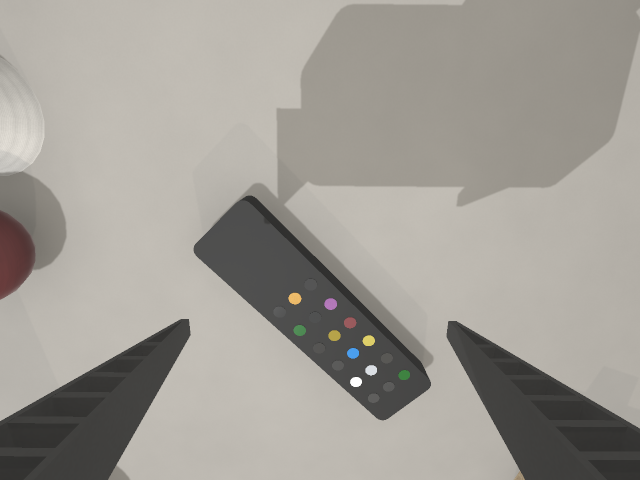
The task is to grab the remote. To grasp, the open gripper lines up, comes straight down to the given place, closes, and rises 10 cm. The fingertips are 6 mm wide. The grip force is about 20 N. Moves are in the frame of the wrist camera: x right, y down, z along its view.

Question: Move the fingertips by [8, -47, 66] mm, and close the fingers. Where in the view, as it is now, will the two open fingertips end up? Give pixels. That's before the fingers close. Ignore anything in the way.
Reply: [251, 209] and [414, 210]

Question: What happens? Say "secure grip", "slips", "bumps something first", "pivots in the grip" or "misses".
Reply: bumps something first

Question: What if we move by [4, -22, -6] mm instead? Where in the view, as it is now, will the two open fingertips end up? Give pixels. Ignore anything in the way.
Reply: [194, 264] and [467, 266]

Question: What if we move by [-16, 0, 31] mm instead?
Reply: [181, 308] and [384, 309]

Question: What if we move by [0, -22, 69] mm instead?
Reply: [239, 254] and [399, 255]

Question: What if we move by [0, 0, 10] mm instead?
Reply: [200, 319] and [436, 321]
